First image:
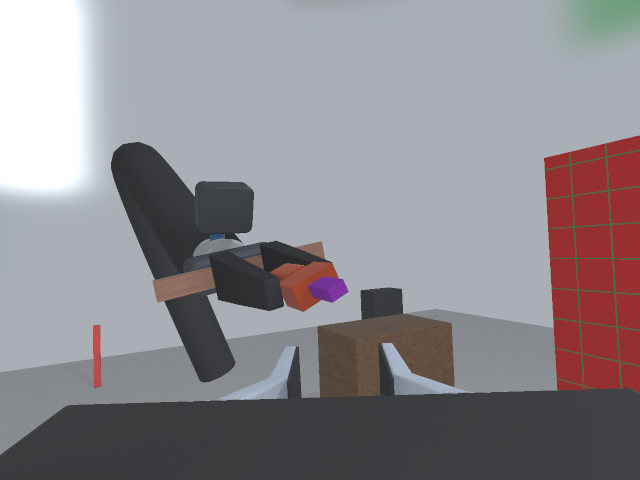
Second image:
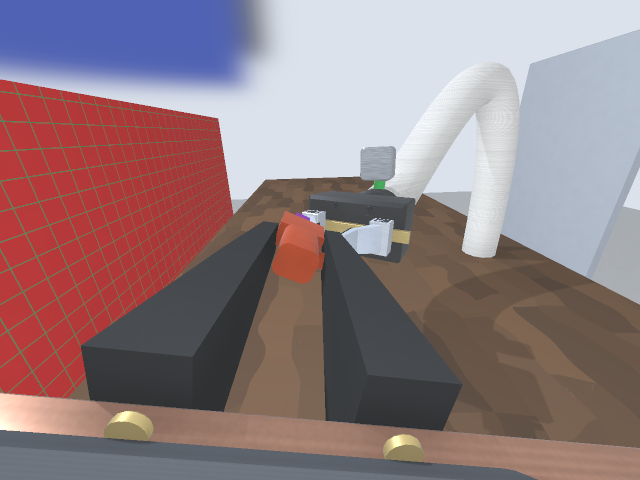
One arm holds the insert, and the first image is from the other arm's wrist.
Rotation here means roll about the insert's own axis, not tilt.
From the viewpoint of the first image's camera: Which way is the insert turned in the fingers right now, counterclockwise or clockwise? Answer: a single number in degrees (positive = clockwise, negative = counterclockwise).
-15.1

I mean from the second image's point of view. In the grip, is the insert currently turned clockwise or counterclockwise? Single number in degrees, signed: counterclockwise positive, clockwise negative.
-15.1

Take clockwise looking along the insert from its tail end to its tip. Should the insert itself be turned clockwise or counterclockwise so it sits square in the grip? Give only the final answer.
counterclockwise
